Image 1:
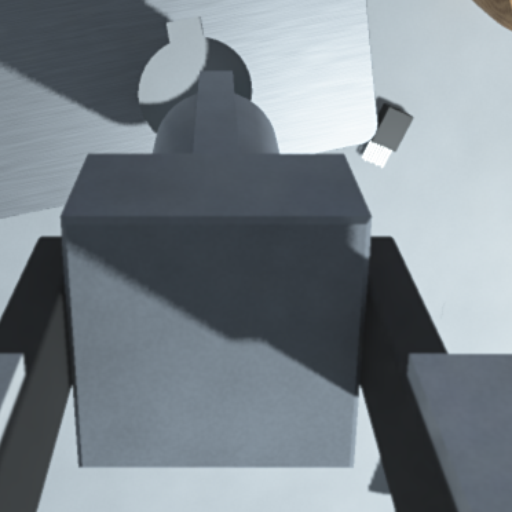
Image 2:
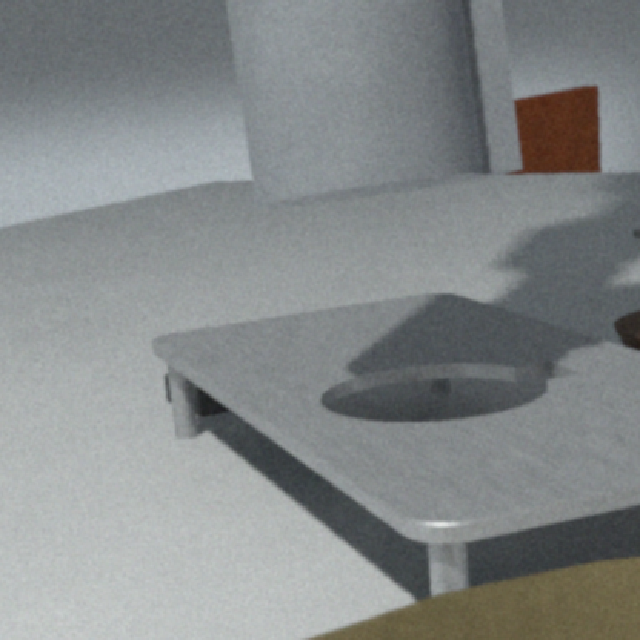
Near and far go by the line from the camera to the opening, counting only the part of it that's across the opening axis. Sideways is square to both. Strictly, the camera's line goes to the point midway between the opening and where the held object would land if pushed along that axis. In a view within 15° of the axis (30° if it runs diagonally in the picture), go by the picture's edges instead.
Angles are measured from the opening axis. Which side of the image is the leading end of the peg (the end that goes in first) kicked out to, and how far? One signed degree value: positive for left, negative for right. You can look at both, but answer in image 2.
-4°
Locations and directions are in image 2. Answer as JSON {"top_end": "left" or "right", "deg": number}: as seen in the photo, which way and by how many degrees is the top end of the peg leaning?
{"top_end": "left", "deg": 4}
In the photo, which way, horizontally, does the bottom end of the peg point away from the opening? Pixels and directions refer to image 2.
Right
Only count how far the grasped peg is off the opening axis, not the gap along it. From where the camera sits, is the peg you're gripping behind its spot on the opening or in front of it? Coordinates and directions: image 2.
In front
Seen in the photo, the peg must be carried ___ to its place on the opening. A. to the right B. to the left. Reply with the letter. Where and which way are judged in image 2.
A
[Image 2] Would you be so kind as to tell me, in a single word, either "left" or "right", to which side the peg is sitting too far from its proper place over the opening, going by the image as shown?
left
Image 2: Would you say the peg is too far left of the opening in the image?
Yes
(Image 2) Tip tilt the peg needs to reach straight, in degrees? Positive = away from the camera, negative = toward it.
+9°
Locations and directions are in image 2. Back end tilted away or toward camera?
away
